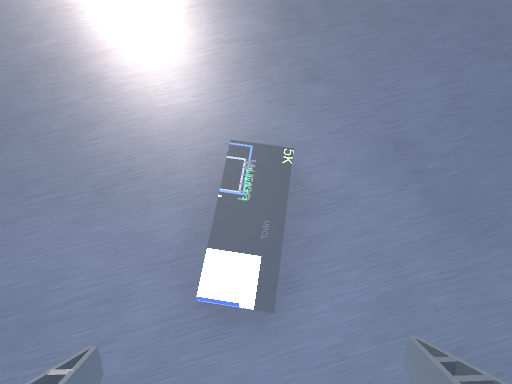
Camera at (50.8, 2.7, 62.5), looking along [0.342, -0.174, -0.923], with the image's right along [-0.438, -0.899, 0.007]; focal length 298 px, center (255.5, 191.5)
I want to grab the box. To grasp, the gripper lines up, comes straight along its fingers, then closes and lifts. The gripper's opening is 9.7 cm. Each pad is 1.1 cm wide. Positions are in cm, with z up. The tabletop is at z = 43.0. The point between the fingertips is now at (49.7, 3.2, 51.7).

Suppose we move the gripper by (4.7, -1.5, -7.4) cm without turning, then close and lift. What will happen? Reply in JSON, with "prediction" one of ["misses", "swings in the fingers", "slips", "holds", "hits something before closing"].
{"prediction": "holds"}
